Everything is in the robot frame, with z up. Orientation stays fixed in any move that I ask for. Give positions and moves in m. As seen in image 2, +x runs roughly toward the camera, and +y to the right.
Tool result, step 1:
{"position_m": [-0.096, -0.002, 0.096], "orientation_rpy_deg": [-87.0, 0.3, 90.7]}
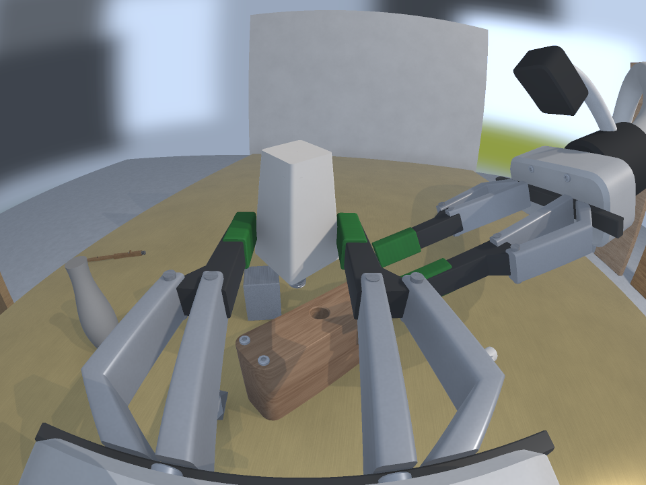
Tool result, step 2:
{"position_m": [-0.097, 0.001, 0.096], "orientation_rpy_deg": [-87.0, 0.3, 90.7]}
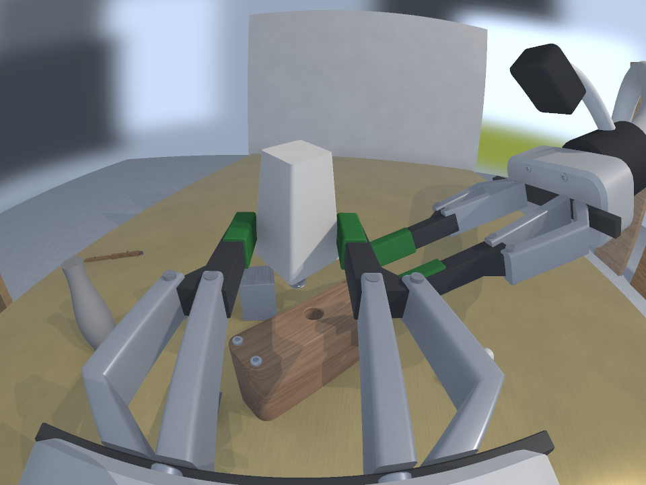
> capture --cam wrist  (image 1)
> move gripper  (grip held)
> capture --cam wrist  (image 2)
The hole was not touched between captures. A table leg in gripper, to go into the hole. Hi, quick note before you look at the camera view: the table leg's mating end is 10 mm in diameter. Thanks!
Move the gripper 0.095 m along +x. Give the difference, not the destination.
[0.095, 0.000, 0.000]

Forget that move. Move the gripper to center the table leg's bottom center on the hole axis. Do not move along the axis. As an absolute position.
[-0.088, 0.010, 0.096]

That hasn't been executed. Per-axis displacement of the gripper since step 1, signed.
[-0.001, 0.003, 0.000]
